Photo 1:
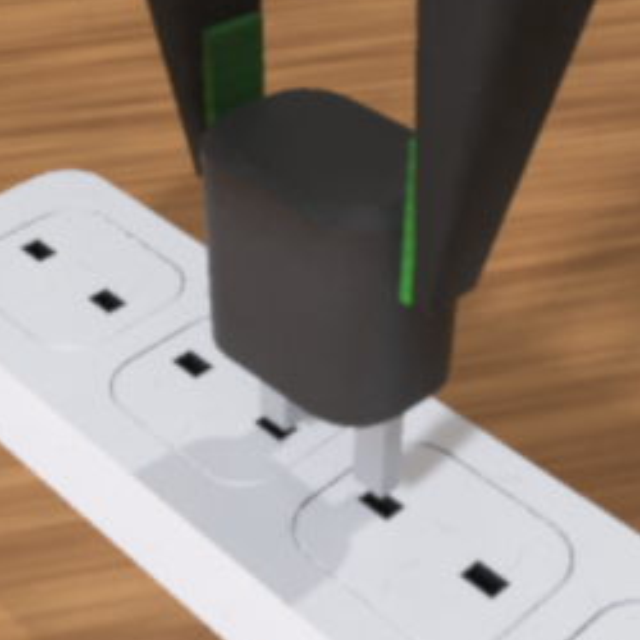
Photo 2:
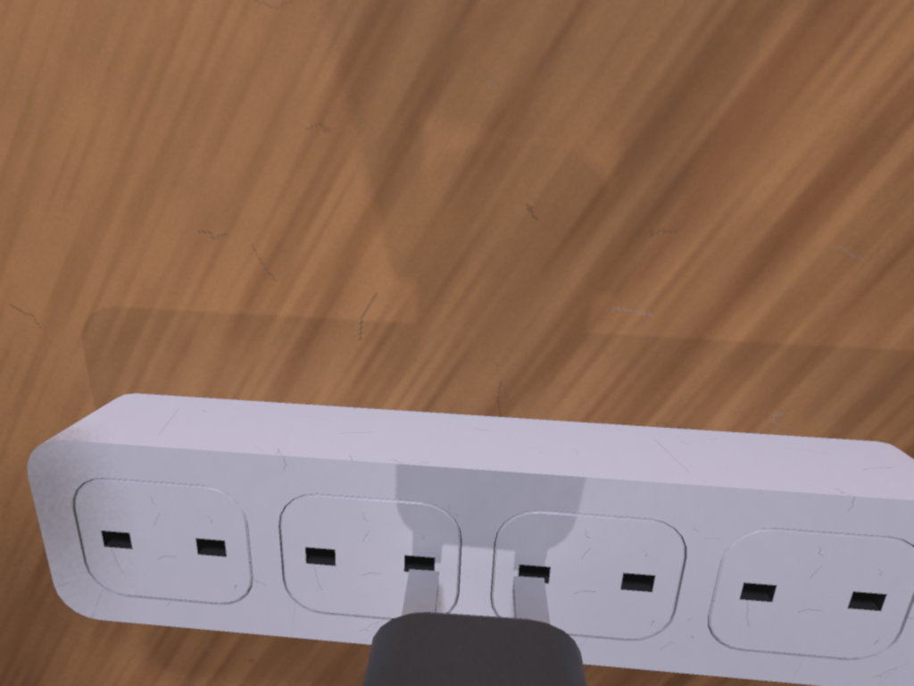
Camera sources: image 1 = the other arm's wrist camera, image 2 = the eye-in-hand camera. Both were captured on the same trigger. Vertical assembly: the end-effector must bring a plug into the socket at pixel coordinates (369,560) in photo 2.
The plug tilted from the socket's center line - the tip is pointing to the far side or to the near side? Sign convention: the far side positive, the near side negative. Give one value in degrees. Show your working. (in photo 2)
If it were straight, the plug would be seen about 42° from end-on
It's seen about 45° from end-on
Its back end leans 45 - 42 = 3° to the far side, so its tip points to the near side
Answer: -3

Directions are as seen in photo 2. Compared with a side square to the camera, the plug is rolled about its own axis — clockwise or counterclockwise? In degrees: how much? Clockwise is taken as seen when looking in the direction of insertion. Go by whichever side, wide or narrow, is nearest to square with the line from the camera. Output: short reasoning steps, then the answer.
Across its tip, its midline runs from [409, 574] to [542, 583]
Square to the camera, that would run from [409, 576] to [543, 581]
So it's rolled about 2° clockwise
Answer: clockwise, 2°

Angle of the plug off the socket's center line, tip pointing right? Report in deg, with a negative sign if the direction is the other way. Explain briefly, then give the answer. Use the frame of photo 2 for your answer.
Tip at [475, 579]
20 mm back along its center line: [474, 666]
If it were straight, that would be at [472, 660]
The difference has a component of 3.5 px right
At about 5.66 px/mm, that's 3.5 / 5.66 = 0.6 mm
Its back end leans asin(0.6 / 20) = 2° that way, so its tip points left
Answer: -2

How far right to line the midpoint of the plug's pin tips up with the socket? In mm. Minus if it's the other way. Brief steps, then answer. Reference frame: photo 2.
Tip at [475, 579], socket at [369, 560]
Gap along the axis ≈ 2.8 mm
Pushed straight in, it lands at [476, 569]
Its miss has a component of 106.5 px right
Scale that way ≈ 4.58 px/mm
Offset = 106.5 / 4.58 = 23.3 mm
Answer: -23.3
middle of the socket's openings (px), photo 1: [431, 540]
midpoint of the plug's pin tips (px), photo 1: [327, 450]
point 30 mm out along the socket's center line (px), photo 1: [440, 398]
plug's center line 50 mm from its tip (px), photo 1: [333, 175]
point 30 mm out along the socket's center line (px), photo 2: [330, 684]
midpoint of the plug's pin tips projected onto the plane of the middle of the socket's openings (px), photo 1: [327, 462]
